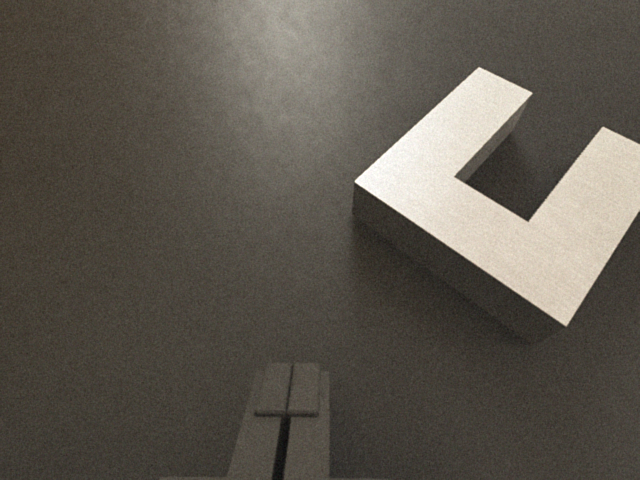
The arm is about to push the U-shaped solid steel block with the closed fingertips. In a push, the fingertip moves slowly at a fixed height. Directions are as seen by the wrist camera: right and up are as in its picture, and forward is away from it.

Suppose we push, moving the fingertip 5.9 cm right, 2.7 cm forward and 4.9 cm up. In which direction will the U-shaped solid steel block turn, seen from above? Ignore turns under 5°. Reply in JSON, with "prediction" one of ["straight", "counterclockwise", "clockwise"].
{"prediction": "straight"}
